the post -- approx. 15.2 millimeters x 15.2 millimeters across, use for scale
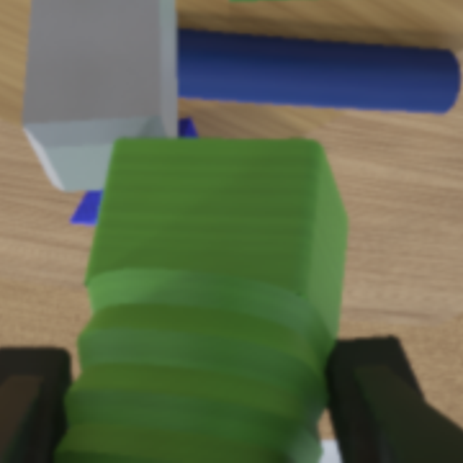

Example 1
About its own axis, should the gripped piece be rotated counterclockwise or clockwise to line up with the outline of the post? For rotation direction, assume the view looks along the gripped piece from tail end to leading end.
Clockwise
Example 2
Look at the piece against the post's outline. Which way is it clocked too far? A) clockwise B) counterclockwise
B
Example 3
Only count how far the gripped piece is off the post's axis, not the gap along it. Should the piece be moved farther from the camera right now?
Yes
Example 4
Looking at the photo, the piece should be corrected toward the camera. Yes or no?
No
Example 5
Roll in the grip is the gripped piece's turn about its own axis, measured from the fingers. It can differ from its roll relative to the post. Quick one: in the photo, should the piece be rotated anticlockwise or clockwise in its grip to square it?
It should be rotated clockwise in its grip.
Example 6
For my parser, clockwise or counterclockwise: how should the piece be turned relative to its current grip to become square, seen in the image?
clockwise
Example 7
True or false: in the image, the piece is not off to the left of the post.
True
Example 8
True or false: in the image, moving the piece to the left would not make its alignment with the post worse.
True
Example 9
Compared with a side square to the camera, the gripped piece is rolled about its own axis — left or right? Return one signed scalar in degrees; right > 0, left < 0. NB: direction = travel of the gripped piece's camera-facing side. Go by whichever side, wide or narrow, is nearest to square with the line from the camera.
-16
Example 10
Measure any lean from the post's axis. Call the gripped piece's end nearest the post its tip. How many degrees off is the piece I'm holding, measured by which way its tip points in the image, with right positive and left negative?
10°
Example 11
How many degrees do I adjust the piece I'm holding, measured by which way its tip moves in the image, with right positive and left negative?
-10°
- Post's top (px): x=103, y=168
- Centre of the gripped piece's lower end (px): x=237, y=183
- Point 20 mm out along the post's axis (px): x=99, y=337
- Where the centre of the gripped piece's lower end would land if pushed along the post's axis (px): x=235, y=160
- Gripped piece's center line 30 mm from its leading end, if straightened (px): x=249, y=451
